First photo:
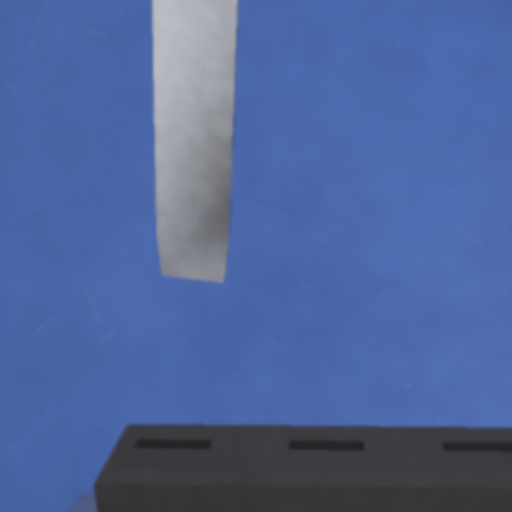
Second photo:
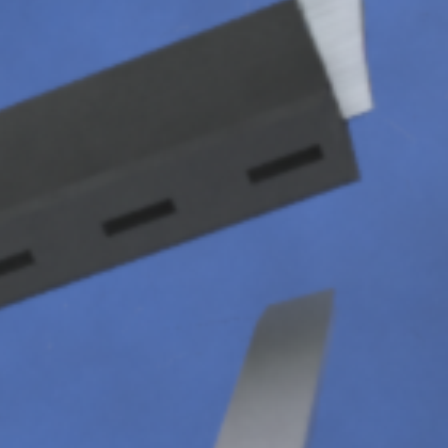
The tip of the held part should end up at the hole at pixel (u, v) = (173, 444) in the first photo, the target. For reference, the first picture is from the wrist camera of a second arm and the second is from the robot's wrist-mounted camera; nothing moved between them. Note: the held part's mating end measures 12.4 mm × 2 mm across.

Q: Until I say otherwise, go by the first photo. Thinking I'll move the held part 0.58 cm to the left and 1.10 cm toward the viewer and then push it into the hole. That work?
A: No. Swing the held part's back end 3.9 deg to the left and 9.2 deg away from the viewer, pivoting on its tip. Then make that move, and slide it straight in.
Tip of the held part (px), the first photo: (193,277)
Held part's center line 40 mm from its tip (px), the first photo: (195,46)
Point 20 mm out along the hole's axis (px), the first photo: (163,340)
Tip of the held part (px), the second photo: (301,299)
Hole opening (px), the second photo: (285,164)
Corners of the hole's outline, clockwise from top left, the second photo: (245,170), (319,143), (325,158), (251,185)
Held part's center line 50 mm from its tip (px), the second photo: (263,442)
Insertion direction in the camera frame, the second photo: [0.04, -0.44, 0.90]
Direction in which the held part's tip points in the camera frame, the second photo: [0.19, -0.35, 0.92]
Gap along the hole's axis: 2.67 cm
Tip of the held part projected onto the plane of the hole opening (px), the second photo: (293,230)
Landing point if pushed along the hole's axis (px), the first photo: (202,408)

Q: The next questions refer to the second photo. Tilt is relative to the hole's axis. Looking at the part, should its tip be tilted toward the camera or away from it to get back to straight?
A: toward

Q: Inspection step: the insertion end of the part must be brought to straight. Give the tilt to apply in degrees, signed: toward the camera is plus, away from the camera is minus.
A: 6.2°
